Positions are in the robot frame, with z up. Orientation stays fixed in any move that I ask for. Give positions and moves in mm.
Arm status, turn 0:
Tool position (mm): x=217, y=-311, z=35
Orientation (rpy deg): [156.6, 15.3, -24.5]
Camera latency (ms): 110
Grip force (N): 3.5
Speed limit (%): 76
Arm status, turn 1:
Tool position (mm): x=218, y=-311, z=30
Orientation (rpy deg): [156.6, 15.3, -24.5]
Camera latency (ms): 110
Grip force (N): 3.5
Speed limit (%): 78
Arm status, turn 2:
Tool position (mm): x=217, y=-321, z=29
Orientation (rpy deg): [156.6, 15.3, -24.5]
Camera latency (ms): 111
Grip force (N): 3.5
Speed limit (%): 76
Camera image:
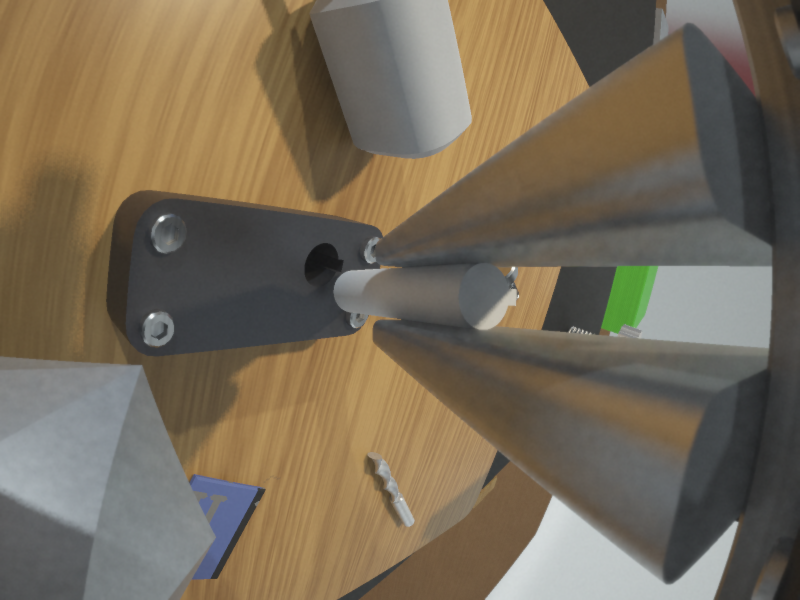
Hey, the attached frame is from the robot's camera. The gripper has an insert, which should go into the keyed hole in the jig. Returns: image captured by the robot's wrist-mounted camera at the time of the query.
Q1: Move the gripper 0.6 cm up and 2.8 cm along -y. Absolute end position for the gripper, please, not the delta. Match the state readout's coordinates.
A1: x=217, y=-349, z=35
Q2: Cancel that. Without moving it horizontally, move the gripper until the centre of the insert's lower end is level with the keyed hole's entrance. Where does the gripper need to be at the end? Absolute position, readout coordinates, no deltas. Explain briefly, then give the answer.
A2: Now at x=217, y=-321, z=29
Move by x=0, y=0, z=-4
x: 217 + 0 = 217
y: -321 + 0 = -321
z: 29 - 4 = 25
Final answer: x=217, y=-321, z=25
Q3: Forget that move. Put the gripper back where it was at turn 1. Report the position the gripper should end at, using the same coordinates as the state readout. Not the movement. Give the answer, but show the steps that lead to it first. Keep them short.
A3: Now at x=217, y=-321, z=29
Move by x=1, y=10, z=1
x: 217 + 1 = 218
y: -321 + 10 = -311
z: 29 + 1 = 30
Final answer: x=218, y=-311, z=30
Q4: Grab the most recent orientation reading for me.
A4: [156.6, 15.3, -24.5]
